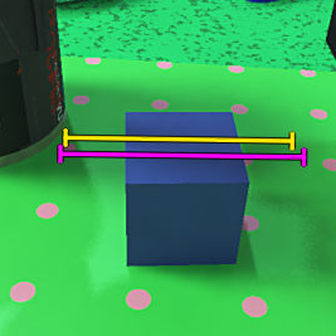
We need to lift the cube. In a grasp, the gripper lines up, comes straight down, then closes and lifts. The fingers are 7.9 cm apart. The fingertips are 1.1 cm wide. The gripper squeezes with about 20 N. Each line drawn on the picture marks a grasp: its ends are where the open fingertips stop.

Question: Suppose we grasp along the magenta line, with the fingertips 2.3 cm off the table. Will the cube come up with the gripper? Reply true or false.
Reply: true
